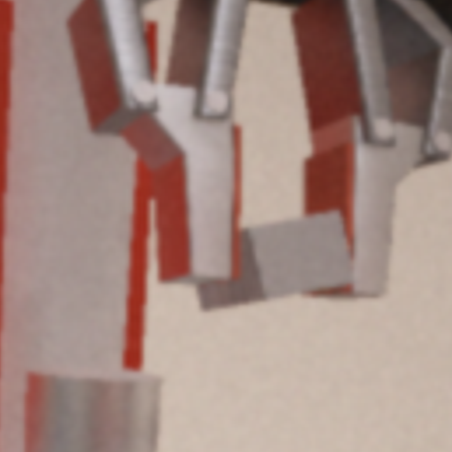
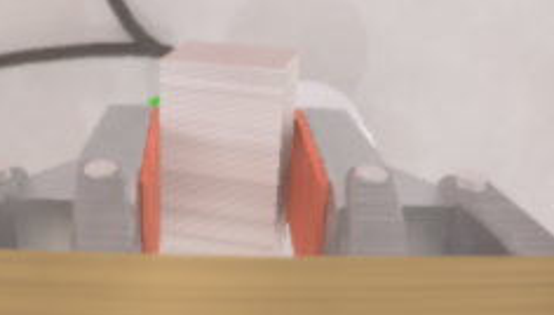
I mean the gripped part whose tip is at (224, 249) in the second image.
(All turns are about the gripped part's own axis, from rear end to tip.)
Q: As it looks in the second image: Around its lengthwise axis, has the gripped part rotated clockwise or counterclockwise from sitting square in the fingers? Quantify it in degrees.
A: clockwise, 16°
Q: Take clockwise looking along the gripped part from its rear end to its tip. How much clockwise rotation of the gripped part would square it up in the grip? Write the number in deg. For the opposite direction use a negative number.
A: -16
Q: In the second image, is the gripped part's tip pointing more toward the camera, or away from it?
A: away
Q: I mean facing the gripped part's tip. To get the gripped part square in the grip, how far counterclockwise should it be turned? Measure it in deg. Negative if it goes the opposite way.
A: -16
